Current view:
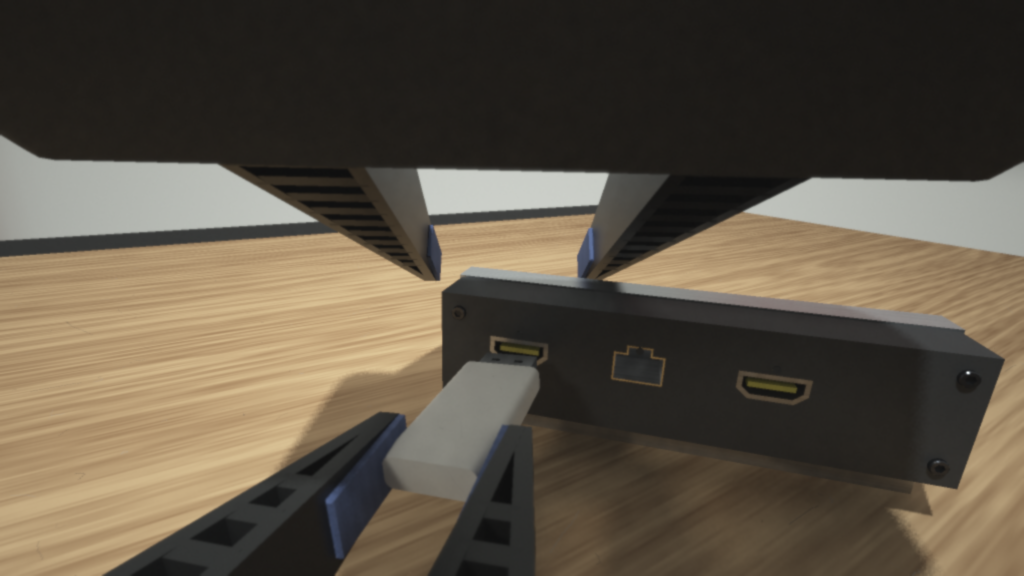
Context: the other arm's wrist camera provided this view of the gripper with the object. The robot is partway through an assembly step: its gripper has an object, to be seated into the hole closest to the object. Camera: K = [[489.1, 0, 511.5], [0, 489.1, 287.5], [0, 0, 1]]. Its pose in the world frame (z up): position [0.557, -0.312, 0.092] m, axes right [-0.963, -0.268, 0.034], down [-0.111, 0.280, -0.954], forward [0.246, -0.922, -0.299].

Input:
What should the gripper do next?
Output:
Turn the object 4.4° clockwise, as seen from its tail end. Then push it straight in.
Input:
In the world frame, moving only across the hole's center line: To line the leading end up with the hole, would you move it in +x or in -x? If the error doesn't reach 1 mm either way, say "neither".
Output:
neither
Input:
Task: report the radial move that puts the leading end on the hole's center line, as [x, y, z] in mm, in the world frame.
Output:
[0.0, 0.0, 0.1]
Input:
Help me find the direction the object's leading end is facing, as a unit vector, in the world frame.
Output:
[-0.02, -1.00, -0.01]
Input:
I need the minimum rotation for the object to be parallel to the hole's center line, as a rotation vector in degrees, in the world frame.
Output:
[-1, 0, 1]
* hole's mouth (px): [518, 351]
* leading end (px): [512, 361]
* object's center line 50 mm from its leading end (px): [430, 477]
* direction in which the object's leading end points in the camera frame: [0.29, -0.27, 0.92]
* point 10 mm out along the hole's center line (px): [509, 366]
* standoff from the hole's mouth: 6.8 mm
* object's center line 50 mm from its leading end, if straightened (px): [437, 481]
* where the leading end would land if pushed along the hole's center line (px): [518, 351]
